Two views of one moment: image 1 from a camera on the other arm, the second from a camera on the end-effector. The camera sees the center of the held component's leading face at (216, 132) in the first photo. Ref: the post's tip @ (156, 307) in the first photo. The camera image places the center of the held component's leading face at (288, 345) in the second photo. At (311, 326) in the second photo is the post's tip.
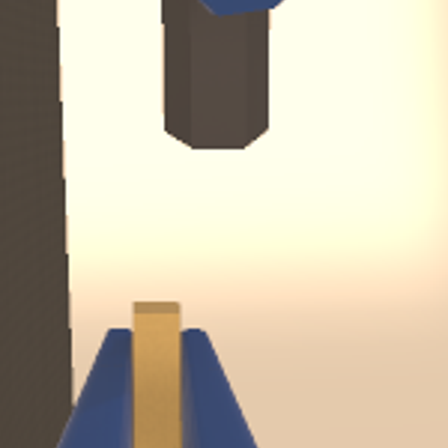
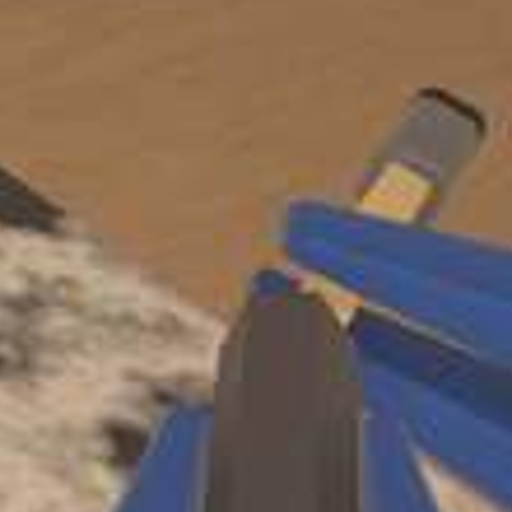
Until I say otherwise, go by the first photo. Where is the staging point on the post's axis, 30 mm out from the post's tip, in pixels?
(155, 85)
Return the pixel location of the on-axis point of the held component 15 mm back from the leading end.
(215, 25)
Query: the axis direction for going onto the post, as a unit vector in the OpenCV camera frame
[0.01, 1.00, 0.01]
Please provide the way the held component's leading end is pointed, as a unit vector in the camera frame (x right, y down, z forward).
[0.04, 0.96, 0.27]
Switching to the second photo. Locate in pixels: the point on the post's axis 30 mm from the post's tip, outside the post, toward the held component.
(237, 437)
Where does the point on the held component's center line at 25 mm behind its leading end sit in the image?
(282, 491)
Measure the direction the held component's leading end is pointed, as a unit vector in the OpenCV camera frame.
[0.09, -0.27, 0.96]
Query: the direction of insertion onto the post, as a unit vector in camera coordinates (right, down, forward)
[0.32, -0.14, 0.94]
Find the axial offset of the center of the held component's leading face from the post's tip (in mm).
23.6 mm
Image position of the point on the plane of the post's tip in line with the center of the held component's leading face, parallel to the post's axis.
(342, 266)
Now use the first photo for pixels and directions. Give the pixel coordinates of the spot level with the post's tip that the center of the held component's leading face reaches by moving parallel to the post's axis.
(217, 308)
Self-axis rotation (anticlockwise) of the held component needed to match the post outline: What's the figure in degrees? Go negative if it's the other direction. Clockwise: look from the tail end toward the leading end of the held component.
0
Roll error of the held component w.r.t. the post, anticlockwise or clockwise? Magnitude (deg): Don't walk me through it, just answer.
0°
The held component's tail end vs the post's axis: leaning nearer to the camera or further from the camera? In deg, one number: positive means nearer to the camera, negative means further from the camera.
15
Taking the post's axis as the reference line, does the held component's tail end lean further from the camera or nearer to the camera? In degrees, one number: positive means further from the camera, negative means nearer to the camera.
-15
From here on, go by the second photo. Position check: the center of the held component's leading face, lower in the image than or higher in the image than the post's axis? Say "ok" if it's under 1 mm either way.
Higher
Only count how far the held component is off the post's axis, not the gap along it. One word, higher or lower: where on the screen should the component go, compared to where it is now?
lower
